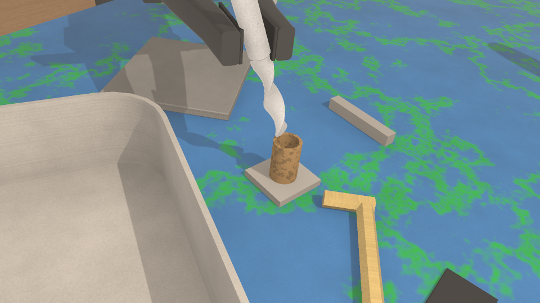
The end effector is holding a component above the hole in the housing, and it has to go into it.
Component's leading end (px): (281, 130)
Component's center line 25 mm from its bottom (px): (271, 95)
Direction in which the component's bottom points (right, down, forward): [0.22, 0.66, 0.72]
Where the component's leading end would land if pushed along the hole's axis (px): (280, 135)
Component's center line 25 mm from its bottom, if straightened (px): (286, 90)
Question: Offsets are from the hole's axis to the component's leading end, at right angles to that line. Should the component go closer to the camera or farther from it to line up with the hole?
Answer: Closer
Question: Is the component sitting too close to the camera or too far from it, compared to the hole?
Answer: Too far
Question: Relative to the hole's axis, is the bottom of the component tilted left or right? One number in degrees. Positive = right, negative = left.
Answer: 17
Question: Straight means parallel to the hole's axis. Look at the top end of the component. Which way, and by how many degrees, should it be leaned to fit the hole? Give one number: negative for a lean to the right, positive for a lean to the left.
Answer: -17°
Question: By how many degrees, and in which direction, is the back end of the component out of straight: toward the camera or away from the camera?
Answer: 11°, toward the camera
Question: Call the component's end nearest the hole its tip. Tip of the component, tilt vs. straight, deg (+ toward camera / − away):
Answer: -11°
